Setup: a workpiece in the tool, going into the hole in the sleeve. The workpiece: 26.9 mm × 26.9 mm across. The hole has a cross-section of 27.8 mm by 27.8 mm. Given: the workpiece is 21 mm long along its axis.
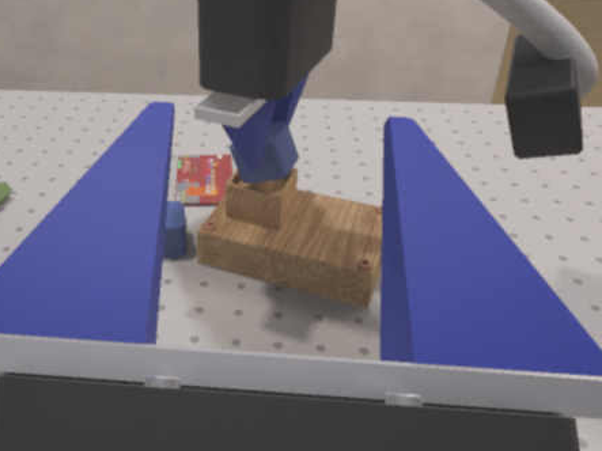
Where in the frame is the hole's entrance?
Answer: [262, 176]
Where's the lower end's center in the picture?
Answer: [270, 169]
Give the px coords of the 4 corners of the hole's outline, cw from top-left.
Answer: [247, 159], [294, 169], [278, 194], [229, 183]
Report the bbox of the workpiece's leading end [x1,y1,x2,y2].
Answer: [238, 154, 302, 184]
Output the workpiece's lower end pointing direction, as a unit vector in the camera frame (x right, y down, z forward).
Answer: [0.35, 0.87, 0.35]
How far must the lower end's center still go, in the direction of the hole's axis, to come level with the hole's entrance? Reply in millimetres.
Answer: 6.8 mm
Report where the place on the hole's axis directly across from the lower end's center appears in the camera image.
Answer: [262, 165]
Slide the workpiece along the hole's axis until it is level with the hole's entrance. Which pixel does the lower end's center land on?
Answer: [270, 180]
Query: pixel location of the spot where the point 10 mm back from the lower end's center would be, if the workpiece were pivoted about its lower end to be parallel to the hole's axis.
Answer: [271, 152]
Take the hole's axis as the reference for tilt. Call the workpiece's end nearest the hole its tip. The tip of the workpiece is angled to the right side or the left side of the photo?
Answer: It is angled to the right side.
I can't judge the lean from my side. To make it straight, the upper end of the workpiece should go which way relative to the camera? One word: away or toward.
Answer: toward
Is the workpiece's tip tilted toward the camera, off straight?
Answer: Yes.
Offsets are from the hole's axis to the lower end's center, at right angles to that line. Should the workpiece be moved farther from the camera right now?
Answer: Yes
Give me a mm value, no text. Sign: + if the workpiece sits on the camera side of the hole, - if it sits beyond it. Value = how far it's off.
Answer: 4.1
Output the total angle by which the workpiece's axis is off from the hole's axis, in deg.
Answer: 21 degrees
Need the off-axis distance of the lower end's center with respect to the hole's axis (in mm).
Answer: 5.9 mm
